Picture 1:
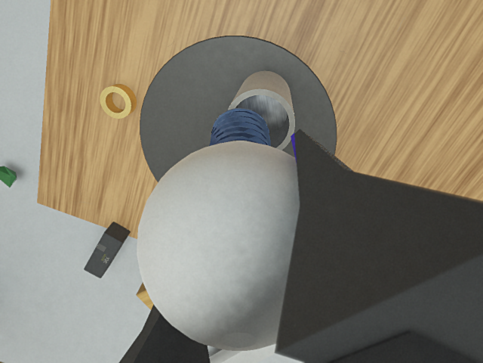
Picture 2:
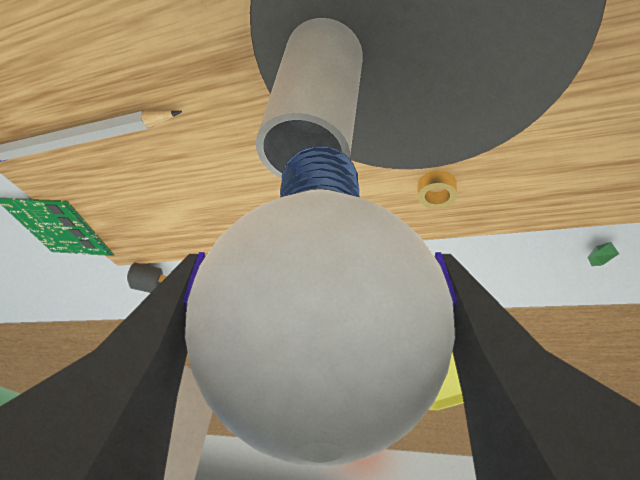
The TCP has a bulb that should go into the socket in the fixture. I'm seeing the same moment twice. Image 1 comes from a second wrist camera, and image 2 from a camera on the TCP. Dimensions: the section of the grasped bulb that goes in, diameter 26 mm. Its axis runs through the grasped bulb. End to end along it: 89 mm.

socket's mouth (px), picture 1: [259, 125]
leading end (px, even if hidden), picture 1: [240, 132]
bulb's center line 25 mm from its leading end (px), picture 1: [240, 167]
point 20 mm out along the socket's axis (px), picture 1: [256, 139]
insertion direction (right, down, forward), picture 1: [0.10, -0.45, 0.89]
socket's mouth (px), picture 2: [302, 152]
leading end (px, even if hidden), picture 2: [319, 178]
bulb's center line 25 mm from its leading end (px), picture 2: [319, 224]
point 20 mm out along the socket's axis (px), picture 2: [292, 196]
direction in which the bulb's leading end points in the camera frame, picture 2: [0.00, -0.66, 0.75]
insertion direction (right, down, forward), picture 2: [0.13, -0.81, 0.57]
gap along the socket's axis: 6.0 mm
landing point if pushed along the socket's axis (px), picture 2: [322, 165]
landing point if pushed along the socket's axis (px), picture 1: [241, 128]
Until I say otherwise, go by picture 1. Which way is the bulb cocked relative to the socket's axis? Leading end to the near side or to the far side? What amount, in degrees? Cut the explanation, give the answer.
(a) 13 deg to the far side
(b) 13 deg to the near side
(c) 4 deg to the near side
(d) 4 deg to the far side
b
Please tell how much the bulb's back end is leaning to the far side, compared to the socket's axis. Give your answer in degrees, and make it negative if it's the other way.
+13
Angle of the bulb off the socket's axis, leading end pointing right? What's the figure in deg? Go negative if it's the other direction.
-9
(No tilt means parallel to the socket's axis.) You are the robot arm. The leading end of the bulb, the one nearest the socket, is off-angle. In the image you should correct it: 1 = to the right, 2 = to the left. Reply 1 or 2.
1
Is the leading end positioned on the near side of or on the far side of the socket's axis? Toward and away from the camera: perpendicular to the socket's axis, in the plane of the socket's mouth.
far side
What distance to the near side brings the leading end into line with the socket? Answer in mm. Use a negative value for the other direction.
+3.8
